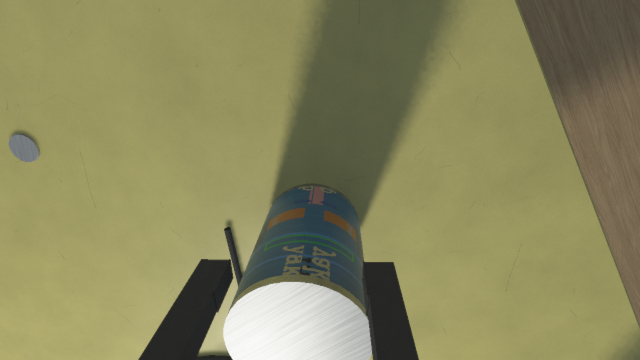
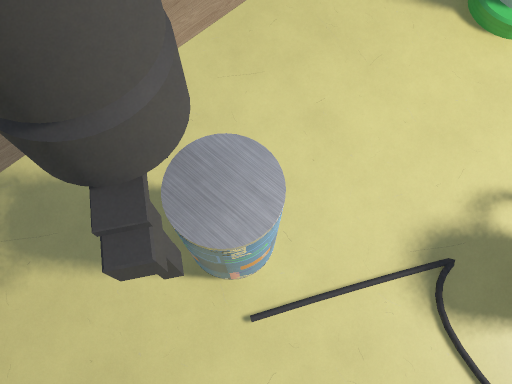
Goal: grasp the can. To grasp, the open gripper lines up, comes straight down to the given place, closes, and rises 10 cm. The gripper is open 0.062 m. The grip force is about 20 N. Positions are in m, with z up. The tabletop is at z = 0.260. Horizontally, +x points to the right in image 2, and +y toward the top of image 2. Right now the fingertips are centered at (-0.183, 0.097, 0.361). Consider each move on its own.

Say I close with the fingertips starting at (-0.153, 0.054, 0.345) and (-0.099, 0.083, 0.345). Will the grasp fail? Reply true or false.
true

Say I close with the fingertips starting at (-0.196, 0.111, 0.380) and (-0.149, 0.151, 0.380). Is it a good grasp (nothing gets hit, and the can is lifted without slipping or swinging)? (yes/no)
no

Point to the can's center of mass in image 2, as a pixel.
(228, 216)
